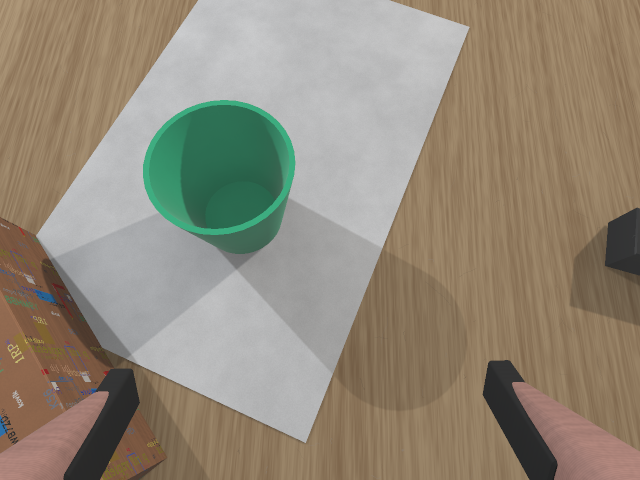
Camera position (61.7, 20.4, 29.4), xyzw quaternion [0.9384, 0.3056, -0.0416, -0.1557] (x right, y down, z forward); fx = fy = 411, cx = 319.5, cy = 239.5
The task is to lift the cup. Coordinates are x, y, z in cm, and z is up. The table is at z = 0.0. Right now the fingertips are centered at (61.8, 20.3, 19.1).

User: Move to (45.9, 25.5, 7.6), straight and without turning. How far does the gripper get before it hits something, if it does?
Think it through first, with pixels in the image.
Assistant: Path of the gripper's tip: (312, 381) to (150, 141)
Height above the table: 19.1 cm to 7.6 cm
Nothing is in the way.
Answer: All the way
